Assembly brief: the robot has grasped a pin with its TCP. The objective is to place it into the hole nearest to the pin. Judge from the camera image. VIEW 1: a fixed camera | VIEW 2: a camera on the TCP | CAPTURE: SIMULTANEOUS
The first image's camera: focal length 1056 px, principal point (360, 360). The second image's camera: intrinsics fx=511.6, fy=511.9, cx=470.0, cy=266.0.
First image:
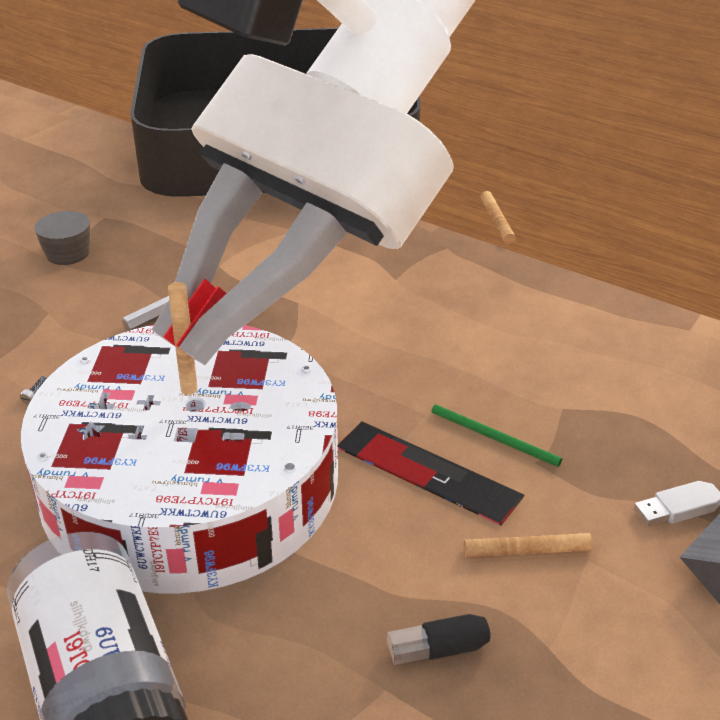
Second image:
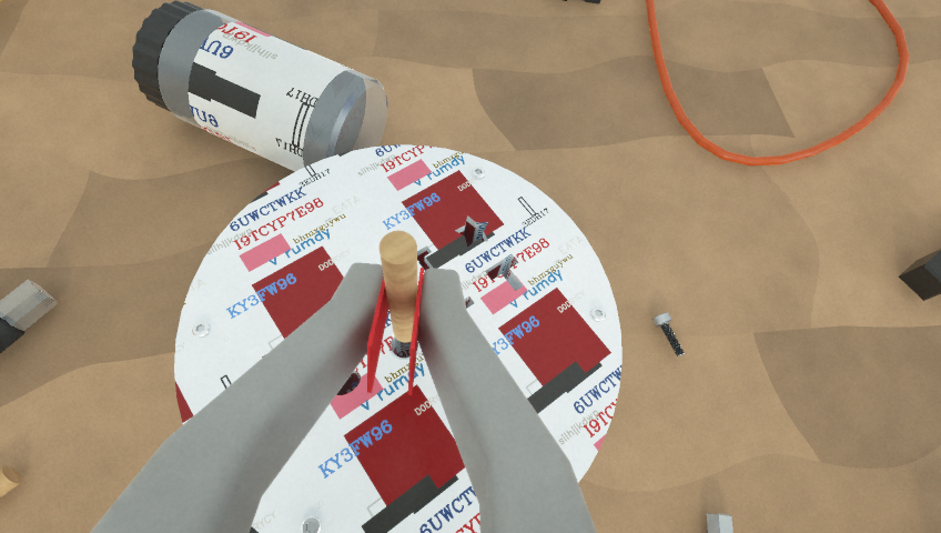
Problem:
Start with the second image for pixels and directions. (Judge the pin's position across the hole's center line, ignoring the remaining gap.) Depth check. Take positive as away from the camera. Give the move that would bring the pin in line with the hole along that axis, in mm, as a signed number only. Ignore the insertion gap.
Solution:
-1
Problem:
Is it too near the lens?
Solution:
No
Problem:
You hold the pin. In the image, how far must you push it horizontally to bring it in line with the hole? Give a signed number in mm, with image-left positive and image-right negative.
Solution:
+1 mm
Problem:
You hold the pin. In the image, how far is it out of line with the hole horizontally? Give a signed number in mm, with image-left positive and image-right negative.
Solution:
-1 mm
